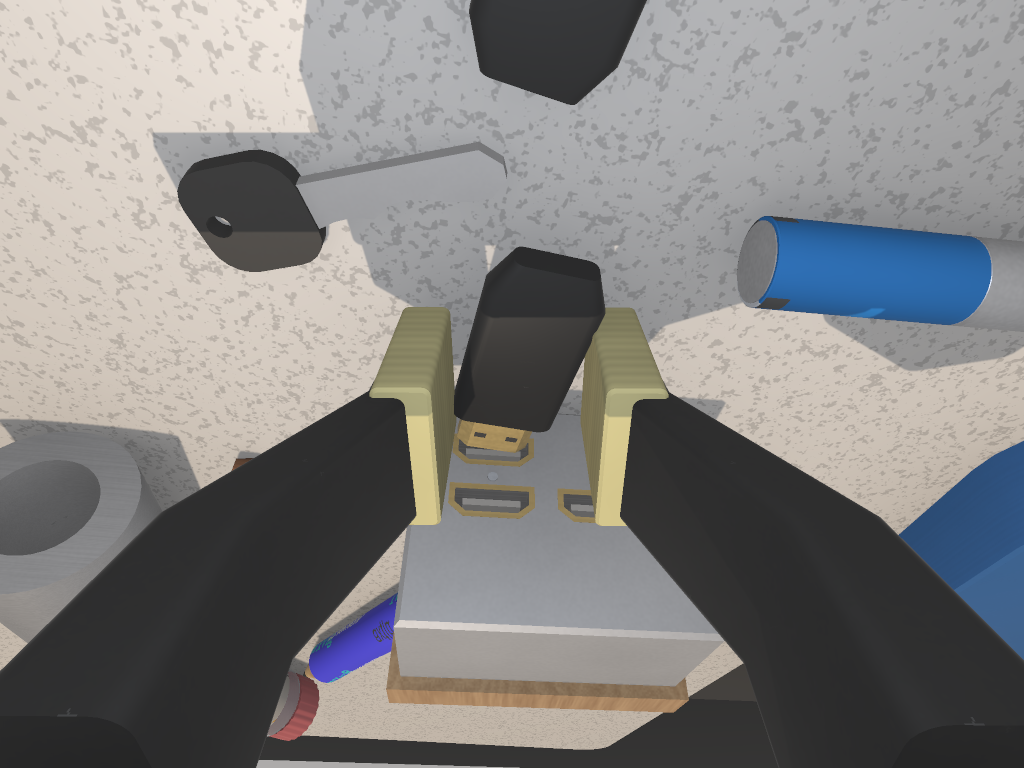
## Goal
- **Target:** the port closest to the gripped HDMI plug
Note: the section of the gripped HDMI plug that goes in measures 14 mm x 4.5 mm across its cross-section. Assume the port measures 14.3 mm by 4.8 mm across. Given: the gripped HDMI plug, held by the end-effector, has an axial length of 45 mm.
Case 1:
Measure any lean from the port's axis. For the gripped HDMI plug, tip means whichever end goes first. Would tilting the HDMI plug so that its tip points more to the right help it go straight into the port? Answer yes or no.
yes

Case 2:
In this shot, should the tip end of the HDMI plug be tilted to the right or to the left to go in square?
It should be tilted to the right.

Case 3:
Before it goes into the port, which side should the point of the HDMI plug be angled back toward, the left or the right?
It should be angled back toward the right.

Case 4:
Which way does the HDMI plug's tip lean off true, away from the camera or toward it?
Toward

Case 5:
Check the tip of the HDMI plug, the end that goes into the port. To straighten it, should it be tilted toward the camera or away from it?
Away from it

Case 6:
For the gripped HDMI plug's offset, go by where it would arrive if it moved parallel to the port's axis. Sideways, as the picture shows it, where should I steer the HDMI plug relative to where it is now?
Further right

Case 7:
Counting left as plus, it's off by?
1 mm

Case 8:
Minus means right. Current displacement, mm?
1 mm
